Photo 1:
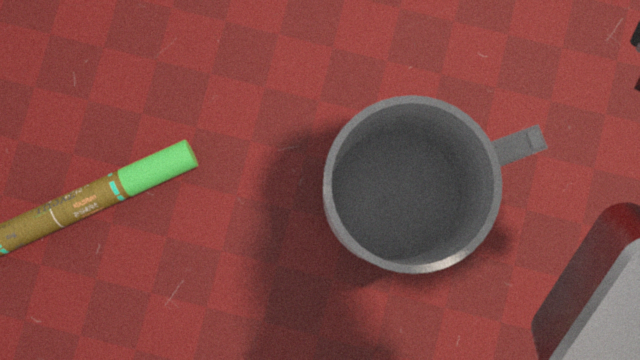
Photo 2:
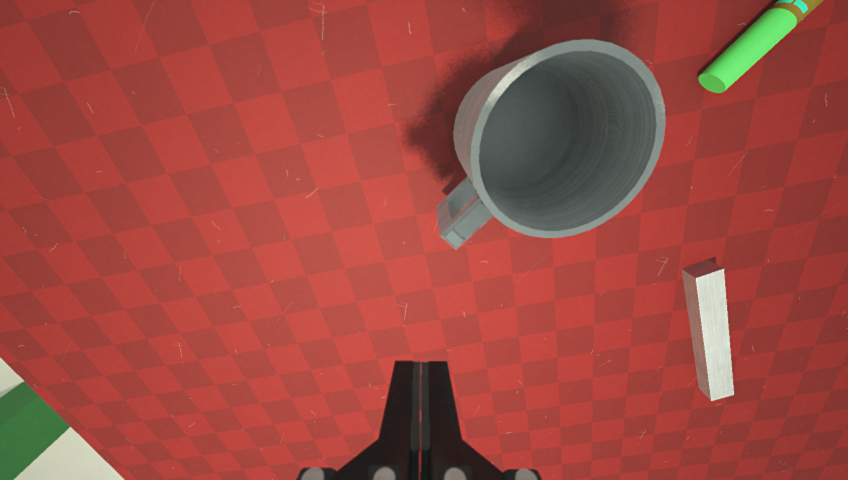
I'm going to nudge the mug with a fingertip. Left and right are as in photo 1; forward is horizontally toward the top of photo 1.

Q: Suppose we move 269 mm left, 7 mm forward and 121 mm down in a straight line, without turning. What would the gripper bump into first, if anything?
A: Nothing
